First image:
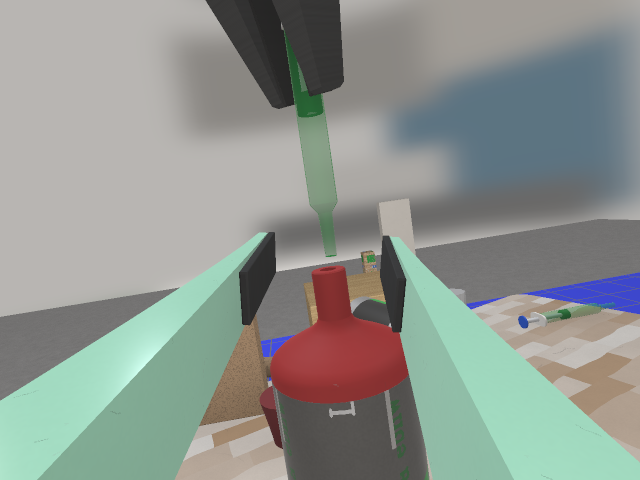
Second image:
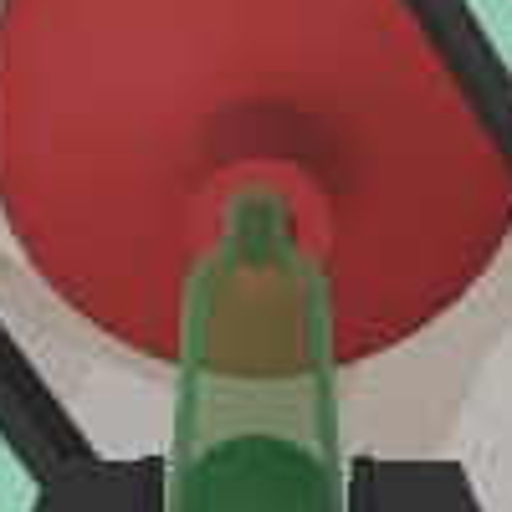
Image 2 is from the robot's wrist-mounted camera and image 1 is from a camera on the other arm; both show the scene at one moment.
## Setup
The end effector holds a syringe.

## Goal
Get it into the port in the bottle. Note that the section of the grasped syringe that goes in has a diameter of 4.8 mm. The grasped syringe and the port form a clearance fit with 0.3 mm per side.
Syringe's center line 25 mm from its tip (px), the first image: (320, 182)

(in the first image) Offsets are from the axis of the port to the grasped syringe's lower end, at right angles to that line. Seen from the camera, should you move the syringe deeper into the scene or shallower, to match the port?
Shallower

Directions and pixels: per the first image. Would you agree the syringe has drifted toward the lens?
No
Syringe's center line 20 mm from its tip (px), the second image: (255, 312)
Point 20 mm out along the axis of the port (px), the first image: (319, 209)
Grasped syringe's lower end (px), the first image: (331, 255)
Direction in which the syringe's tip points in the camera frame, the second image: [0.00, -0.16, 0.99]
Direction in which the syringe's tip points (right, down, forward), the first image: [0.14, 0.98, 0.10]

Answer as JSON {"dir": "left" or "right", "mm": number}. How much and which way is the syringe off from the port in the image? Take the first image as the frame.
{"dir": "right", "mm": 1.7}

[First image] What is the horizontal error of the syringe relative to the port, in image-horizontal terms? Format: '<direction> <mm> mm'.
right 1.7 mm
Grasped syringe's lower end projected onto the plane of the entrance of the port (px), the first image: (332, 266)
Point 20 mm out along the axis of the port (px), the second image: (262, 341)
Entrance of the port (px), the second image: (261, 233)
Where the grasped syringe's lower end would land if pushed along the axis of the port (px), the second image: (255, 188)
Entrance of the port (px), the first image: (328, 269)
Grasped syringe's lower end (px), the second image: (255, 206)
